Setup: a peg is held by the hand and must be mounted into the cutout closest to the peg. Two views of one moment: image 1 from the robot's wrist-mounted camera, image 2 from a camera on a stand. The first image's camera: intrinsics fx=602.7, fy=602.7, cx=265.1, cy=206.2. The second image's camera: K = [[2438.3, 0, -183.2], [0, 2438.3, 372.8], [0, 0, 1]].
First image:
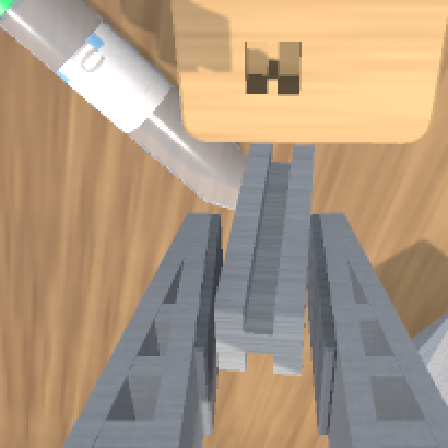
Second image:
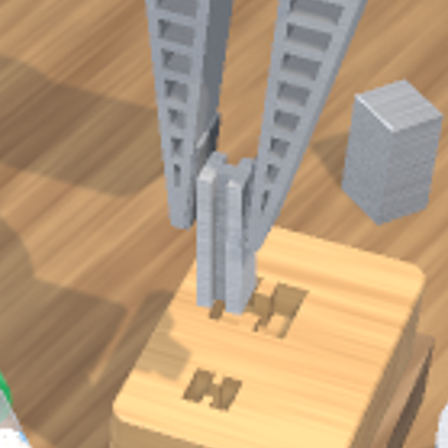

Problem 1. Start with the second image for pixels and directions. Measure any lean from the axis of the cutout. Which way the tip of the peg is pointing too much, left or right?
It points too much to the right.
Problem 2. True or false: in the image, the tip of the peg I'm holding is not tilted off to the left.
True
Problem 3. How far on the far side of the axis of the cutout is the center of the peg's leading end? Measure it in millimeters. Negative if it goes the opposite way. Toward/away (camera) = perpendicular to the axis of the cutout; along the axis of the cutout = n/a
-5.3
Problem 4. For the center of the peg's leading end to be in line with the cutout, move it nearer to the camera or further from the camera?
Further
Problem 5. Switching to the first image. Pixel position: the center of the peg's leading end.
(281, 171)
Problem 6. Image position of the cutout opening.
(272, 68)
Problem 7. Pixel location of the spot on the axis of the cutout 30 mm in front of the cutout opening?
(270, 124)
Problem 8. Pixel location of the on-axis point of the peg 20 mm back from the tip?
(273, 235)
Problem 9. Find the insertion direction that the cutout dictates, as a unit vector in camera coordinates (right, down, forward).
[0.02, -0.57, 0.82]
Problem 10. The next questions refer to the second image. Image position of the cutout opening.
(212, 389)
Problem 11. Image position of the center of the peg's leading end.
(226, 295)
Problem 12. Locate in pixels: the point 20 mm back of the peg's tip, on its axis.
(226, 239)
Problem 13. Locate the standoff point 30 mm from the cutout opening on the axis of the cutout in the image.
(220, 311)
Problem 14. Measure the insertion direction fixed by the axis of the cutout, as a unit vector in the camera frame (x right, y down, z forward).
[0.03, 0.72, 0.69]
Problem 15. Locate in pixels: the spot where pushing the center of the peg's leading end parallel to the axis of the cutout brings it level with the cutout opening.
(214, 403)
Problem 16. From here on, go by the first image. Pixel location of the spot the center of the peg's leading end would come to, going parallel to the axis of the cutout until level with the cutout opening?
(282, 87)
